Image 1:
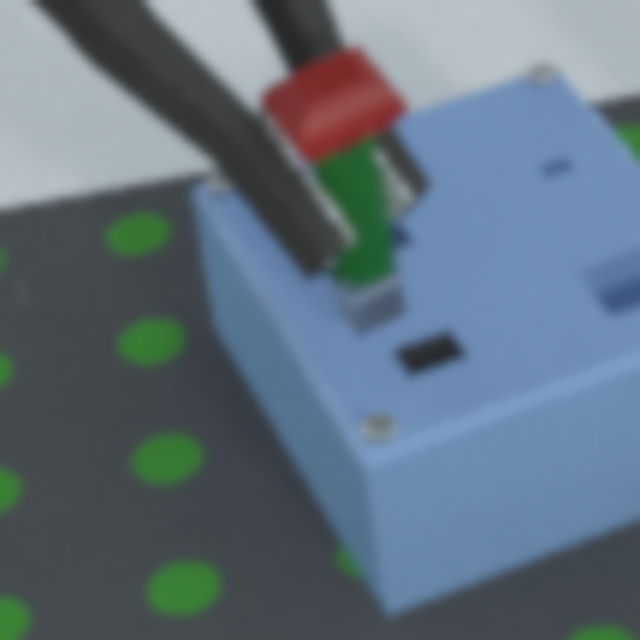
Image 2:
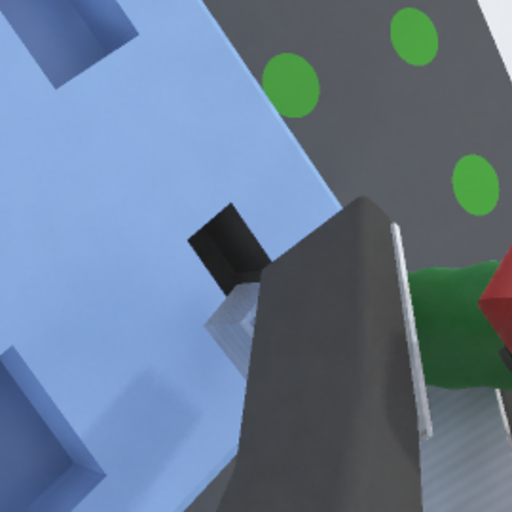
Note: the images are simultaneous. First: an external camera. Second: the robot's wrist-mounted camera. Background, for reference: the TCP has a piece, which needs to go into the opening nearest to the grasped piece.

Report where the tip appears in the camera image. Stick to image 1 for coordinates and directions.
(372, 313)
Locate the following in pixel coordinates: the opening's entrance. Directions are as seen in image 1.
(429, 353)
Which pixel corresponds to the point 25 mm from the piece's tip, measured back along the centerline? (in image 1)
(355, 221)
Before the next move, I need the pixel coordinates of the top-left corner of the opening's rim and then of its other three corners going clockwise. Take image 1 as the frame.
(390, 350), (449, 328), (468, 356), (408, 378)
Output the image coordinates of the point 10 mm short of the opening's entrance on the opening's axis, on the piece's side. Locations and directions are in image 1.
(423, 312)
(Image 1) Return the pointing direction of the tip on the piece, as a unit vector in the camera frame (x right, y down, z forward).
[0.13, 0.80, 0.58]
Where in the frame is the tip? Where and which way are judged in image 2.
(241, 334)
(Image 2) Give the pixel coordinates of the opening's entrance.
(232, 254)
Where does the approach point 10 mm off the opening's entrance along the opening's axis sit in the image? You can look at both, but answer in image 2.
(265, 250)
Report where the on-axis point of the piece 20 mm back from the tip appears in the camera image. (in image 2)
(338, 331)
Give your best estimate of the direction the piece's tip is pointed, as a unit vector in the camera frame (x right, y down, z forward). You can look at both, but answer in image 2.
[-0.61, 0.26, 0.75]
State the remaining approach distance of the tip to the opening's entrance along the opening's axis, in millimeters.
6.5 mm
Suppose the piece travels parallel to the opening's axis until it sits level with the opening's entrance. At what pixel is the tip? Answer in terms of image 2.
(220, 334)
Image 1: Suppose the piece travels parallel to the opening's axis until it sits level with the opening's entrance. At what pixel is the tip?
(376, 340)
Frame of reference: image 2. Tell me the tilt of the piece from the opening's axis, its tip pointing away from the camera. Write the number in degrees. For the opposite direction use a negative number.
-8
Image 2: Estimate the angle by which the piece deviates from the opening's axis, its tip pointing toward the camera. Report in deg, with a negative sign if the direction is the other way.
8
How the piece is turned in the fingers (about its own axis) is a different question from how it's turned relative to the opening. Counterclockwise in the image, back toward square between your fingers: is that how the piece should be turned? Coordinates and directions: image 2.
Yes
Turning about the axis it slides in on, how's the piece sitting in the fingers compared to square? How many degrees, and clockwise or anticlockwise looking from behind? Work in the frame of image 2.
12 degrees clockwise
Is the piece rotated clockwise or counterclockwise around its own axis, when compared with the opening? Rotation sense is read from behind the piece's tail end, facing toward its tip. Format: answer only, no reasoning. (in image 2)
Counterclockwise
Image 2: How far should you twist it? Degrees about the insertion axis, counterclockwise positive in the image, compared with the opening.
-5
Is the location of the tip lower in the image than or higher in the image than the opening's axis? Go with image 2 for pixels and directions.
Lower
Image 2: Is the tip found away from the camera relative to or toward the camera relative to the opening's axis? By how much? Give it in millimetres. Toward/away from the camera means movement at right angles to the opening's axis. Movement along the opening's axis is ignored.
2.6 mm toward
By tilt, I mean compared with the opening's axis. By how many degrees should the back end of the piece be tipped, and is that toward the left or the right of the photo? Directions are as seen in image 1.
2°, toward the right.
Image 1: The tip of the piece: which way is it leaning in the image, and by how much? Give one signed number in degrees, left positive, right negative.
-2°
